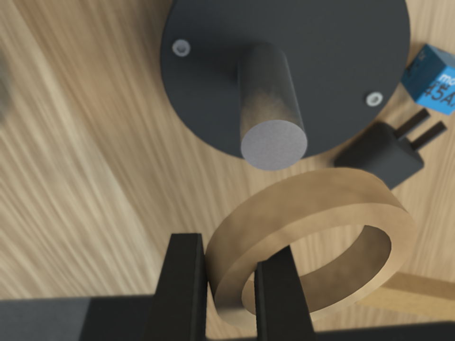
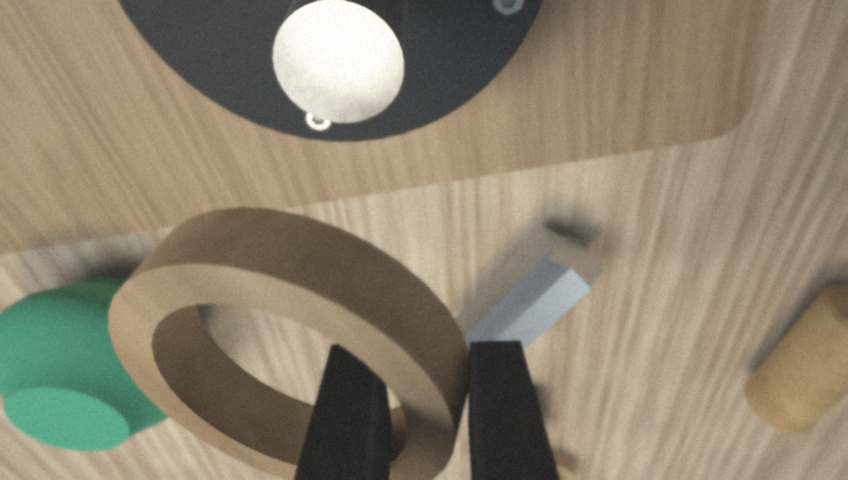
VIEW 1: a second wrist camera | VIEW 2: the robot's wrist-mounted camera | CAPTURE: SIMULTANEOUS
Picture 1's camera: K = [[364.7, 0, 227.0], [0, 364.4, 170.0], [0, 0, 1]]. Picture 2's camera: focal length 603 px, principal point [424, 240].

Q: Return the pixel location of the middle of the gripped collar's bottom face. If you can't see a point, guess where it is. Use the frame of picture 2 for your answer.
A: [309, 337]

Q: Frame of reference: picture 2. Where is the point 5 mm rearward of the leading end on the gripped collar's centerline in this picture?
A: [289, 376]

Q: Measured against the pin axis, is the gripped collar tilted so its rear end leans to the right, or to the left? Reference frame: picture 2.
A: Left

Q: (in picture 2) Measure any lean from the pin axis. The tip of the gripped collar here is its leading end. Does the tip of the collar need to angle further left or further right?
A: Further left

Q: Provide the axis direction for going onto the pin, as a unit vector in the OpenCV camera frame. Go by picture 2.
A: [0.00, -0.66, 0.75]

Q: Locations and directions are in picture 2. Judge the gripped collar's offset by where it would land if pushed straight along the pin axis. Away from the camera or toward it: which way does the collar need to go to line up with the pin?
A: toward

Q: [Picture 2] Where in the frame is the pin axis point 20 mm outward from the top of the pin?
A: [320, 141]

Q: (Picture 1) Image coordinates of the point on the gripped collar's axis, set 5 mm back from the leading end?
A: [310, 263]

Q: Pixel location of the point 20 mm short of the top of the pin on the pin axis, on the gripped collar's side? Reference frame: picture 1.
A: [281, 199]

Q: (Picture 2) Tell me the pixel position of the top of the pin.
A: [338, 65]

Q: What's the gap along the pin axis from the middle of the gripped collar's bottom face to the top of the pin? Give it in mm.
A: 40.1 mm

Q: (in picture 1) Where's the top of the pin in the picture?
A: [273, 146]

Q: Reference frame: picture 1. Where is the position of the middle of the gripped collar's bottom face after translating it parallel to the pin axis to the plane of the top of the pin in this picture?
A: [277, 113]

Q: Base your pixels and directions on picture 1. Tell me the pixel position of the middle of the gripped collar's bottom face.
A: [299, 240]

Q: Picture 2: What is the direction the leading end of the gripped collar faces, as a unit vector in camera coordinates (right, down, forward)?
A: [0.26, -0.64, 0.72]

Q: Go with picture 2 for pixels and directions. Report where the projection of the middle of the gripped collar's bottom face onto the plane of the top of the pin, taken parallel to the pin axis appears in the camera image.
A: [346, 134]

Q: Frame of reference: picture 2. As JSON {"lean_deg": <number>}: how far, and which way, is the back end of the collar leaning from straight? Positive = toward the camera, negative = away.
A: {"lean_deg": -4}

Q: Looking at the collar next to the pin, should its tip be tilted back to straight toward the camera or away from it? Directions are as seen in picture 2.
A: Its tip should be tilted back away from the camera.

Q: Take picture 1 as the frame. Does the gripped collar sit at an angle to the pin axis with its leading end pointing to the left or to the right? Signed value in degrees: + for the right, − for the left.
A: -15

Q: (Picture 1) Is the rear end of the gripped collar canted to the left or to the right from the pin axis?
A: Right
